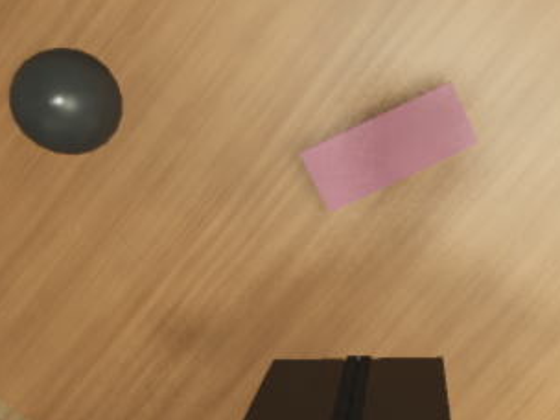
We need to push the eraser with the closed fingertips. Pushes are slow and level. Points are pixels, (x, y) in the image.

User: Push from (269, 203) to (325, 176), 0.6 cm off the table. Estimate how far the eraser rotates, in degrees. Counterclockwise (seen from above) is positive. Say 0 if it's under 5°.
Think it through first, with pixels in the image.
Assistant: In the image, it goes mostly right.
The center of mass is at (389, 146).
The push's line passes through the center of mass.
Pushing right, through the center of mass, slides it with almost no turn.
Answer: 0
